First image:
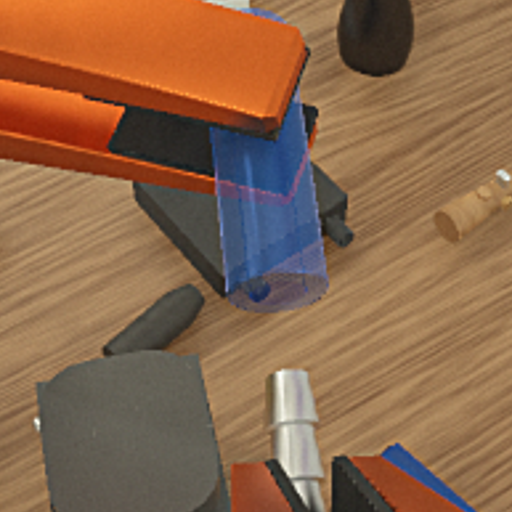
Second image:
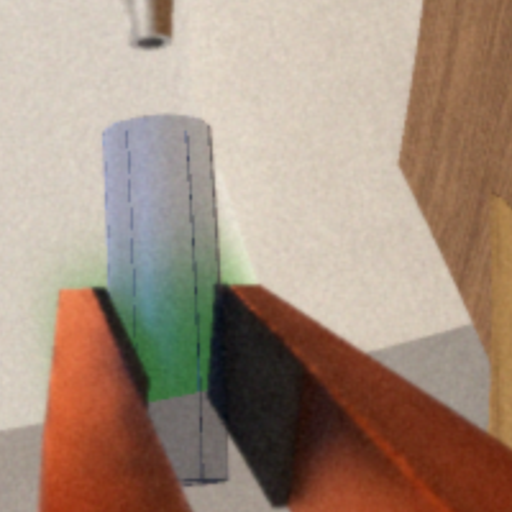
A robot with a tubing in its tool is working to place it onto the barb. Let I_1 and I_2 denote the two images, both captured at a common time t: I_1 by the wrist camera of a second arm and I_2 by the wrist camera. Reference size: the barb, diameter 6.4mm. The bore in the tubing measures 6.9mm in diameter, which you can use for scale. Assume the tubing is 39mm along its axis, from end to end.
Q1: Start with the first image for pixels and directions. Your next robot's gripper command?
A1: It's lined up and straight, so slide it straight on.
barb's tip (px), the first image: (287, 377)
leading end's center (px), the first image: (277, 293)
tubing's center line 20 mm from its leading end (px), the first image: (260, 151)
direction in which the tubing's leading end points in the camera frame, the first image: [0.03, 0.91, -0.42]
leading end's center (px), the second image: (156, 130)
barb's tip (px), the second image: (150, 42)
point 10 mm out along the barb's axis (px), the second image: (156, 125)
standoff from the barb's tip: 10.6 mm
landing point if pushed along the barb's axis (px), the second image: (150, 42)
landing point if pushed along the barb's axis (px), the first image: (287, 377)
